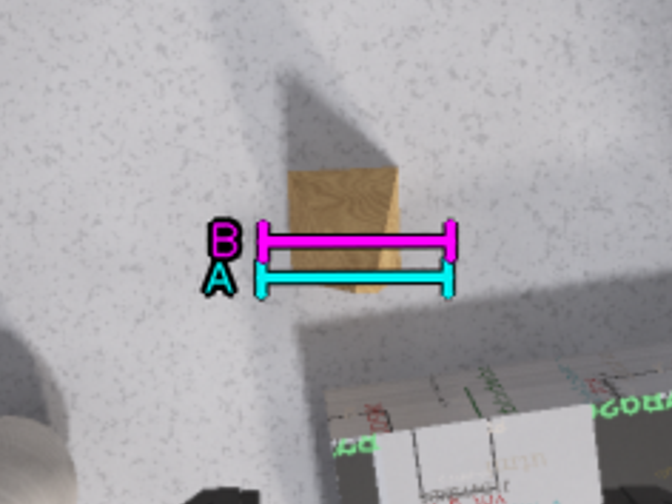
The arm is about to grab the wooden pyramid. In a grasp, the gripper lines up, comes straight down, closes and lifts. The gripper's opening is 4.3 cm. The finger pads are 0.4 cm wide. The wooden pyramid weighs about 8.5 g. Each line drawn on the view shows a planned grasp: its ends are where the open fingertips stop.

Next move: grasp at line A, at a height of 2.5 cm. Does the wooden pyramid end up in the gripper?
Yes
